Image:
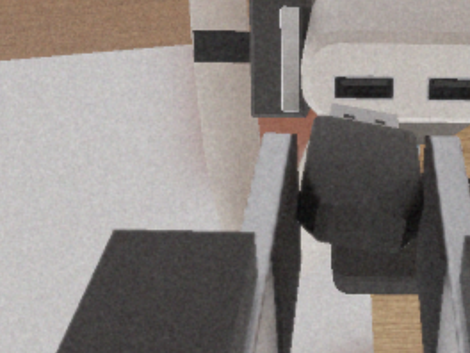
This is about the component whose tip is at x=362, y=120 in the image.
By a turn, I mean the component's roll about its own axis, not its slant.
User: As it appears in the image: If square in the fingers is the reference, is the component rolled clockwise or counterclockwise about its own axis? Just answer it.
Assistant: clockwise

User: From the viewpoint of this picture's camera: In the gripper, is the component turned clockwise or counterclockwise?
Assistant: clockwise

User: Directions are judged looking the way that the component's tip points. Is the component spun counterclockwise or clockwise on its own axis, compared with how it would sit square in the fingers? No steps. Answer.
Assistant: clockwise

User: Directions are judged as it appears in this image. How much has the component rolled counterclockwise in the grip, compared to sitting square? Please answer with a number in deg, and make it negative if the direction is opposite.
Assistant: -10
